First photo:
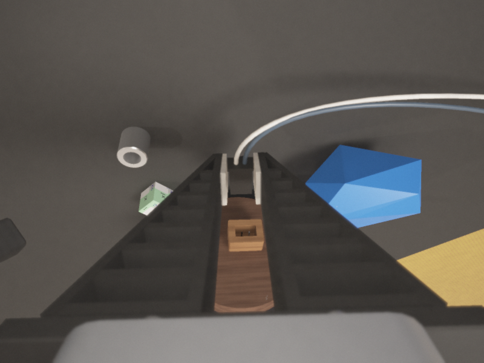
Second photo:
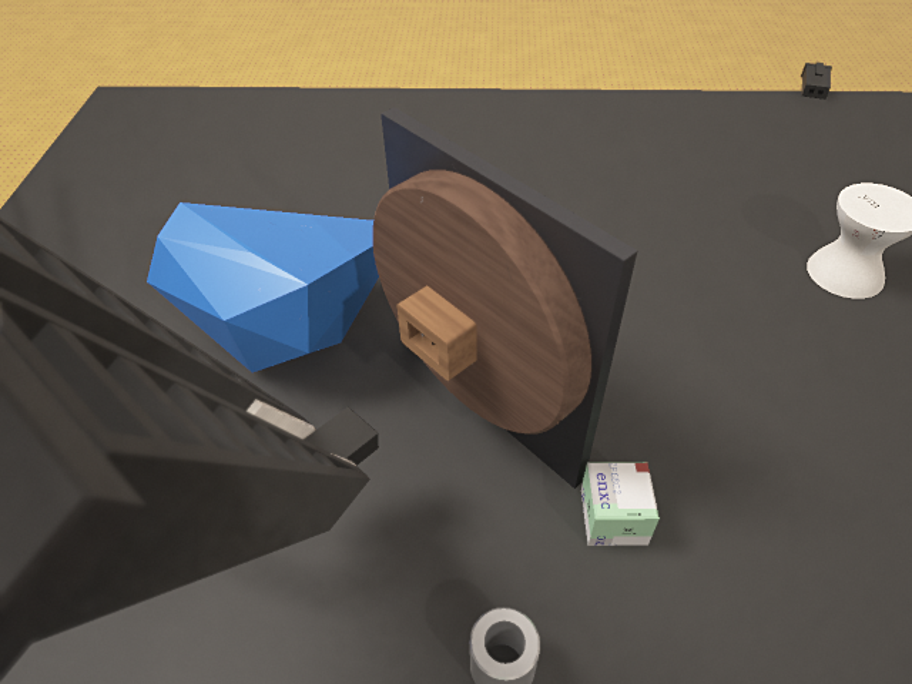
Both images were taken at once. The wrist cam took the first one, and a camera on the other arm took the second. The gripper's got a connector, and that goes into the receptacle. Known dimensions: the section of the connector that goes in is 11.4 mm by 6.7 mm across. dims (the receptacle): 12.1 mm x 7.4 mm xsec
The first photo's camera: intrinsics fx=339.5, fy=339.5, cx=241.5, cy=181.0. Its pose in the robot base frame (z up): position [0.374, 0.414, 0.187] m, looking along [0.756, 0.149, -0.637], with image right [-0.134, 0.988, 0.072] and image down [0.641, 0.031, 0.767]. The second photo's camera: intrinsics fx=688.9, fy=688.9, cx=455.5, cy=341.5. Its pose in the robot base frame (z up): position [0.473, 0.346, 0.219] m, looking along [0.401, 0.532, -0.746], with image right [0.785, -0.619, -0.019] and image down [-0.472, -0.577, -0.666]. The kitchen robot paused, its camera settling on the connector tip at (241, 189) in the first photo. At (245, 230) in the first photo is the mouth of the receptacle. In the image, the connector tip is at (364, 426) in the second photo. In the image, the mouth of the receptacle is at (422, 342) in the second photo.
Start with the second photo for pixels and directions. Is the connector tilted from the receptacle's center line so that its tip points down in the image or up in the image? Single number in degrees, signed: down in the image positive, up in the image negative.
-1.8
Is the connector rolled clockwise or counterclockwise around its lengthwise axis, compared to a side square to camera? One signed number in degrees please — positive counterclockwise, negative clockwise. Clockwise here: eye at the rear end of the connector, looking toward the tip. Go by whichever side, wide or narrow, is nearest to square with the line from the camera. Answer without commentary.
+29.1
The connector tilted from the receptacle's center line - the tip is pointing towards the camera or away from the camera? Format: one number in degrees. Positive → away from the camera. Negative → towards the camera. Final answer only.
+5.6
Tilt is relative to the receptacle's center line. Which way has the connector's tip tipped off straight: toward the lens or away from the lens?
Away from the lens, by 5.6°.
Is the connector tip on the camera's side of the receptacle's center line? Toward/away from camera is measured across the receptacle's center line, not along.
no
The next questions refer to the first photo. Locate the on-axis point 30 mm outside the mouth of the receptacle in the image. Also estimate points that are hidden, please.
(250, 199)
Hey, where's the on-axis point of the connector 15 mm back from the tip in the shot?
(240, 172)
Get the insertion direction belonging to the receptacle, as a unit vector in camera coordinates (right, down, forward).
[-0.06, 0.64, 0.76]
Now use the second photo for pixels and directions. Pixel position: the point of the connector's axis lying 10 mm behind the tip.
(333, 450)
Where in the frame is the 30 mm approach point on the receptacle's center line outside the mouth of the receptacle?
(328, 406)
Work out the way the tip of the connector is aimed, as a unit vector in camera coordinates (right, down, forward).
[0.68, -0.51, 0.52]
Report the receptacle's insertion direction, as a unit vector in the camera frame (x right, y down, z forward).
[0.74, -0.51, 0.44]
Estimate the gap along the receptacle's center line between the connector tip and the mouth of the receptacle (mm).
23.5
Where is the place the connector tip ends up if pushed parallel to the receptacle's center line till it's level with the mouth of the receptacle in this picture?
(433, 377)
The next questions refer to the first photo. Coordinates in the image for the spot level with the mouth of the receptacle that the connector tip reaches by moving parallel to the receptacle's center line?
(238, 214)
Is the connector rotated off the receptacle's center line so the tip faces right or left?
right
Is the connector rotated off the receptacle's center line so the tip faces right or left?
right
